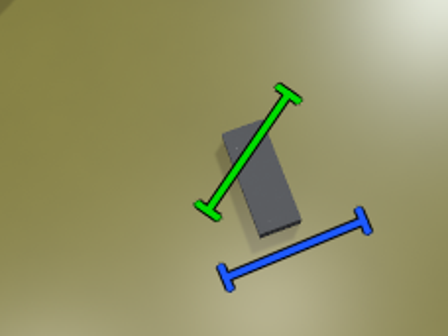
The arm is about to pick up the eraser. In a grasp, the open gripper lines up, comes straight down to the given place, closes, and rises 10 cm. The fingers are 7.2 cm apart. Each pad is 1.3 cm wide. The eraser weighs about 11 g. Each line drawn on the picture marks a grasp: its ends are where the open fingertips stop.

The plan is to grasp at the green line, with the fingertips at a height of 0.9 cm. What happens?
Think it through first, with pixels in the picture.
Open fingertips: (207, 210) and (288, 93)
Way in: clear.
The fingers overlap it by 0.3 cm from their tips.
Width at the pads: 3.2 cm
Once gripped, the pads press on it about 5° from head-on.
Weight: about 11 g
Center of mass: (261, 178), 1.5 cm horizontally from the middle of where it's gripped
The pads can hold that.
Answer: It's held firmly, and lifts cleanly.
